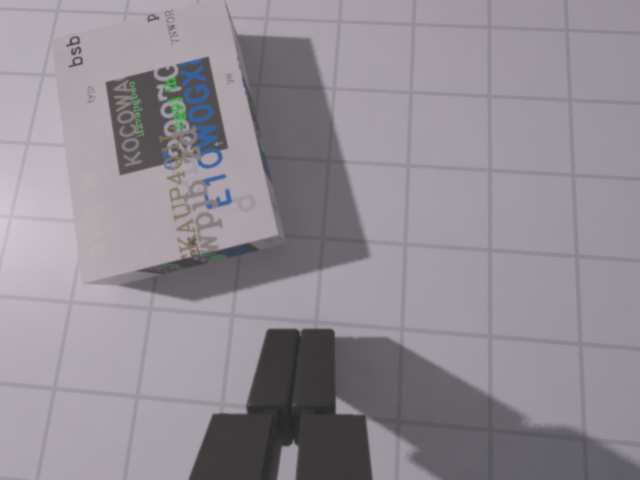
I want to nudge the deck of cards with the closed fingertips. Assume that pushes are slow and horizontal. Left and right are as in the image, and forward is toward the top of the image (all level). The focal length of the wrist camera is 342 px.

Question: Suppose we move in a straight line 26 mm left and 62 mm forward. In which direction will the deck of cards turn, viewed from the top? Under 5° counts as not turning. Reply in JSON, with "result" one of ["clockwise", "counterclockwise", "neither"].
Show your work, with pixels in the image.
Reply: The push goes from (301, 346) to (226, 157).
In the image, it goes mostly up.
The center of mass is at (169, 142). Projected to the push's height, it's at (172, 145).
The push's line passes right of the center of mass.
Pushing up, right of the center of mass, turns it counterclockwise.
Answer: {"result": "counterclockwise"}

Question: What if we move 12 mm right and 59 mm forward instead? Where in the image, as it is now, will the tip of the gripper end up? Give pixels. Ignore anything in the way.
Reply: (339, 166)

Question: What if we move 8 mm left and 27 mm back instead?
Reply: (274, 441)
